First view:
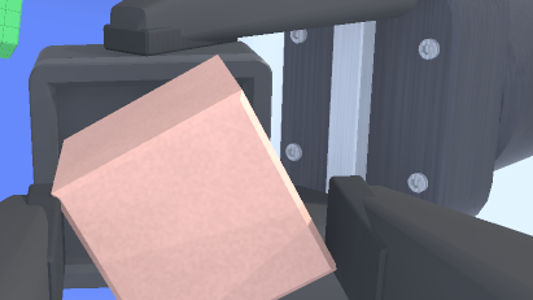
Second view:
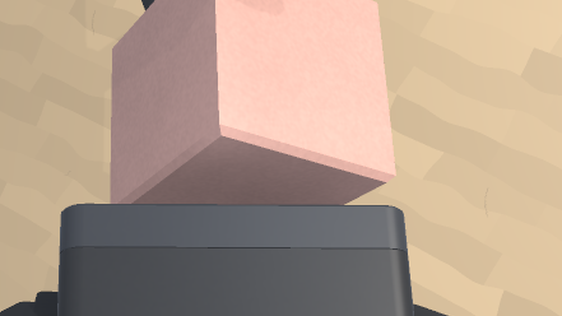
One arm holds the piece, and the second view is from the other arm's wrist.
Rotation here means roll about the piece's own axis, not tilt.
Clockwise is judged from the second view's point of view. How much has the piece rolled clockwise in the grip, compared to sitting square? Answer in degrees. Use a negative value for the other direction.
28
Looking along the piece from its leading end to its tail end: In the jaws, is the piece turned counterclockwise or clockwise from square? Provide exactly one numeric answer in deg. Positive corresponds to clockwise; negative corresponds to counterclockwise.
28
